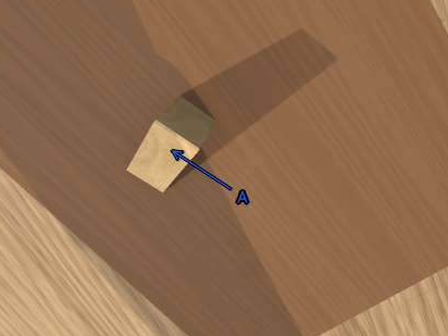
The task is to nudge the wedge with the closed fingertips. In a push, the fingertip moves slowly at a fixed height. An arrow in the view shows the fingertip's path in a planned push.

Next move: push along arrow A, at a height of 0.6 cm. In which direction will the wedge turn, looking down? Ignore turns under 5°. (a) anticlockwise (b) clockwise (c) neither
b
